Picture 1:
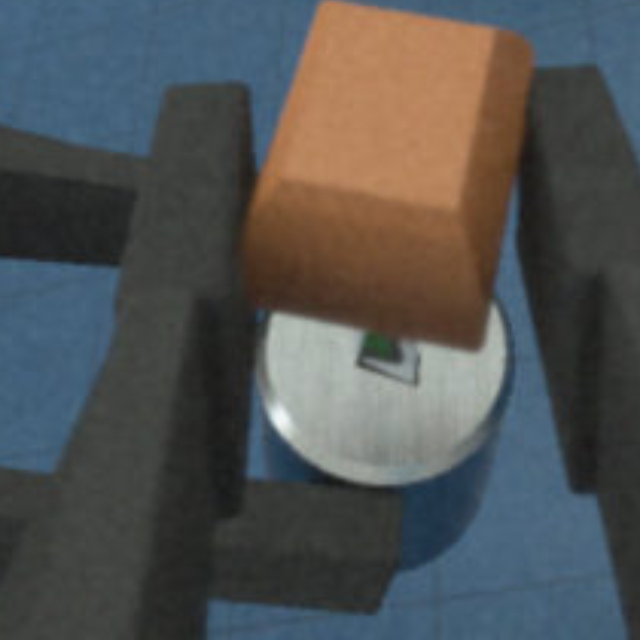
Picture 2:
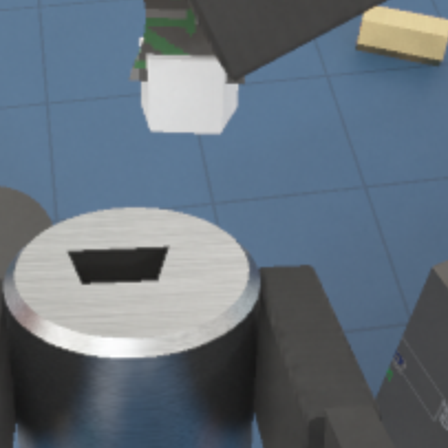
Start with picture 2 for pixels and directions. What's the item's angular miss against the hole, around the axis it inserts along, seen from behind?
9 degrees clockwise
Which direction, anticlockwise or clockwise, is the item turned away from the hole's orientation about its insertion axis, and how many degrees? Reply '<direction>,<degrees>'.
clockwise,9
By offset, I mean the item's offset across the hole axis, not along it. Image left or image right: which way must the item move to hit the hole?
Image left
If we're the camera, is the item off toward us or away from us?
away from us
